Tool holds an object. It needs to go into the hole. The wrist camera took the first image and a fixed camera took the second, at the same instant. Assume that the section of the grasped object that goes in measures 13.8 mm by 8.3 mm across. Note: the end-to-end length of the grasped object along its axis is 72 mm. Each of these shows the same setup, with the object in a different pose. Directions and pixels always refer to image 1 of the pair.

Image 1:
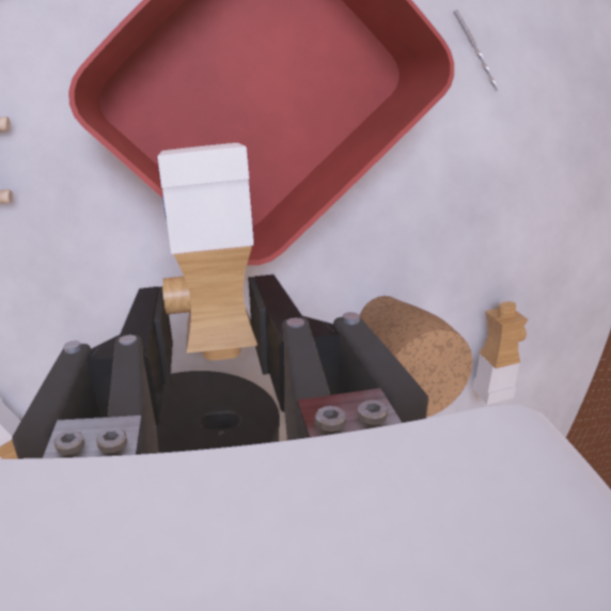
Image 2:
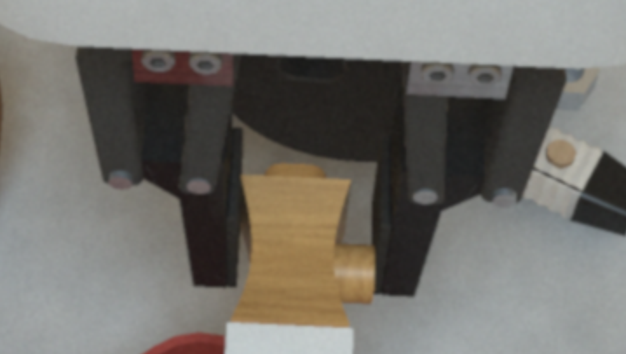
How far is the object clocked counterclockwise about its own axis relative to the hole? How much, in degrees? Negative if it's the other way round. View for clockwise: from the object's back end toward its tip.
0

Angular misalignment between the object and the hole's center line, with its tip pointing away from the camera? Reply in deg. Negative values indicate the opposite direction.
0

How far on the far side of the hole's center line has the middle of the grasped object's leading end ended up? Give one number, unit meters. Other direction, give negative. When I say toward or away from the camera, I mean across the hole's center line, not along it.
-0.001

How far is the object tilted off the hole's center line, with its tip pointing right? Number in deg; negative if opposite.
+2

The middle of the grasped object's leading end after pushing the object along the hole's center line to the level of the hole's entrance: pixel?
[224, 420]

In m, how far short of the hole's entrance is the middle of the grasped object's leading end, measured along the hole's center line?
0.030 m

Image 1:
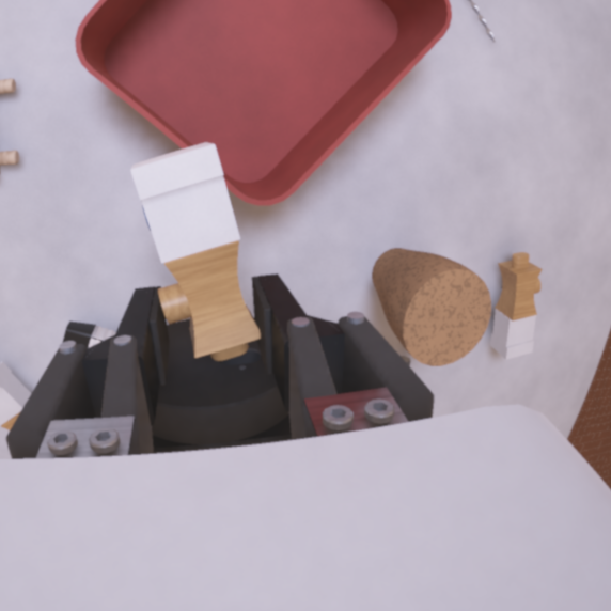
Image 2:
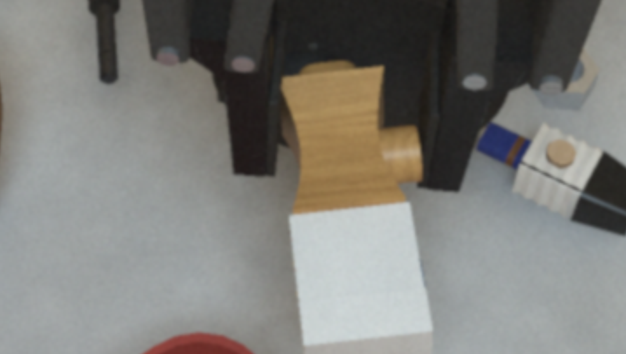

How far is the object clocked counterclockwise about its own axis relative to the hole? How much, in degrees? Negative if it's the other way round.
+4

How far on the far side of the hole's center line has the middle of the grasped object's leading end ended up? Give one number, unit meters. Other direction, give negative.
-0.006

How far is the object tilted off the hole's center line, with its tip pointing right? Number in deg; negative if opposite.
+10

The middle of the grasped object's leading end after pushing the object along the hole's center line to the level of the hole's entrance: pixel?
[231, 365]

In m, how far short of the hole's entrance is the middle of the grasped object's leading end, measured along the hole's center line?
0.005 m

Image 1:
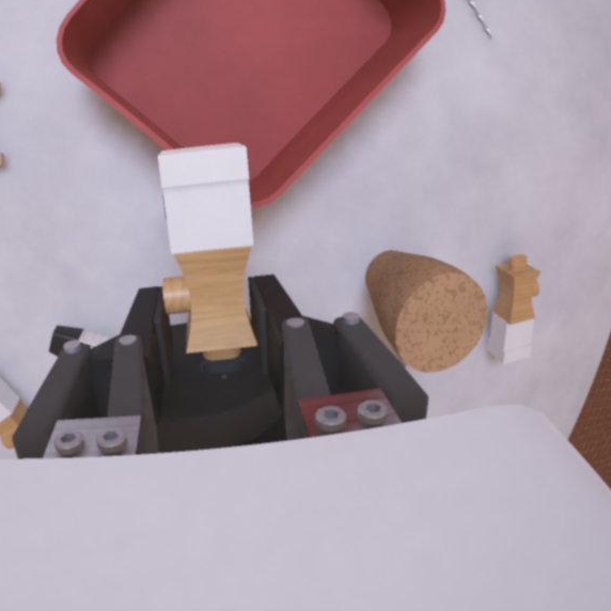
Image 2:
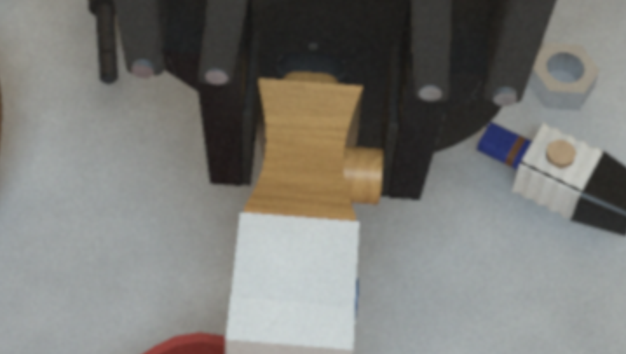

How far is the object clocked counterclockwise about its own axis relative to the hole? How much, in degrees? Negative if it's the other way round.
0

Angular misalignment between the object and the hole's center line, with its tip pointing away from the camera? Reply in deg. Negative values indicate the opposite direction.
0

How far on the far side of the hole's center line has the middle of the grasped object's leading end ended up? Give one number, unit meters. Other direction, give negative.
0.000

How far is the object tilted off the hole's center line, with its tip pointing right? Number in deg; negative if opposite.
0

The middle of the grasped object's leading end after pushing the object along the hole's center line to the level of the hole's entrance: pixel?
[222, 364]

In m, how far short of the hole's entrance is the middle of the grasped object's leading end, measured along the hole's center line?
0.004 m

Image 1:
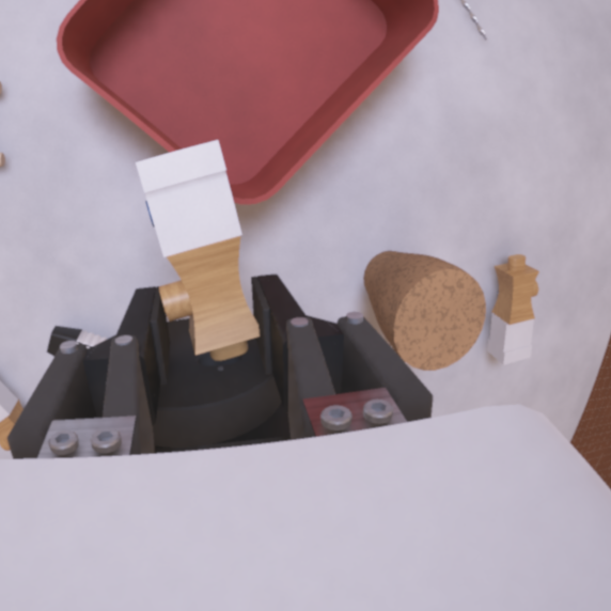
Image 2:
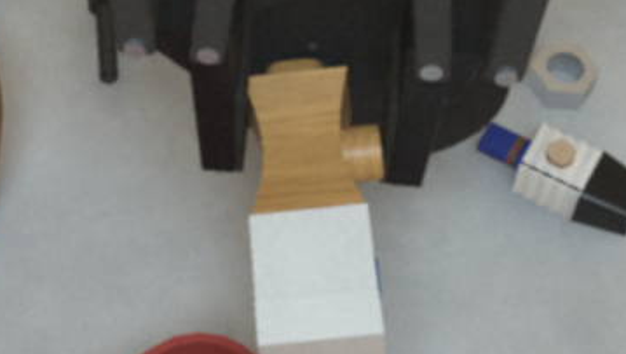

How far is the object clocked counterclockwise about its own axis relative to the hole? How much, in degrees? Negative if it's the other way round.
+6

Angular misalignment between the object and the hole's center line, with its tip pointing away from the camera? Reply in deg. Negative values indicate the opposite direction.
-2

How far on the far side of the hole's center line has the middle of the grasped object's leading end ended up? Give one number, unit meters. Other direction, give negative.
-0.002

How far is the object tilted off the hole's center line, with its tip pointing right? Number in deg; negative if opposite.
+9

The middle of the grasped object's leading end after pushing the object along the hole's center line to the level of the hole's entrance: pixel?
[230, 358]

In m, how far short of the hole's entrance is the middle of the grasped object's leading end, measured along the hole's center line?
0.002 m

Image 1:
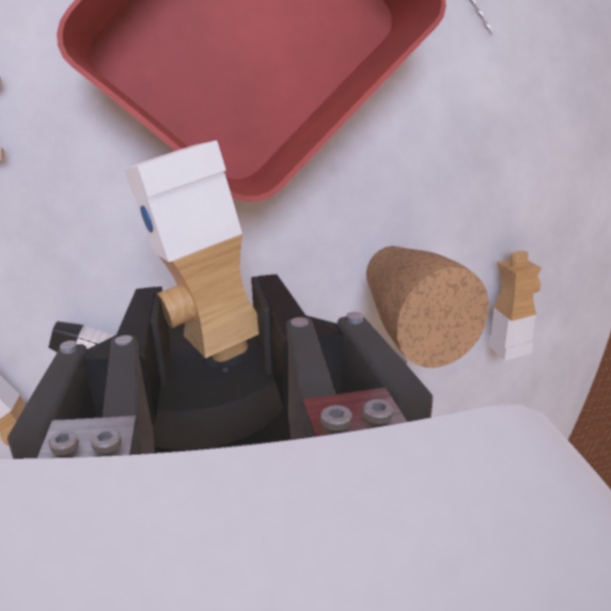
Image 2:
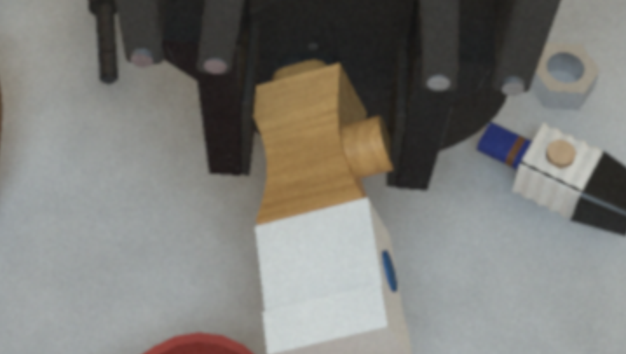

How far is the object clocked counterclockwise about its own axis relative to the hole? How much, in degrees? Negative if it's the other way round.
+19

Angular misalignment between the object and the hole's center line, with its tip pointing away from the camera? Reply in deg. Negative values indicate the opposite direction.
-1

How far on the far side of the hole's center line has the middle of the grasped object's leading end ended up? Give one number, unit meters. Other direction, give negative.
0.000

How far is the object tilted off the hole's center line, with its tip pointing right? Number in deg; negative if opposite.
+11

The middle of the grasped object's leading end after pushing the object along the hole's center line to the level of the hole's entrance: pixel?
[230, 357]

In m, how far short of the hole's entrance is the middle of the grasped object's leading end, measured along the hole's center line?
0.002 m
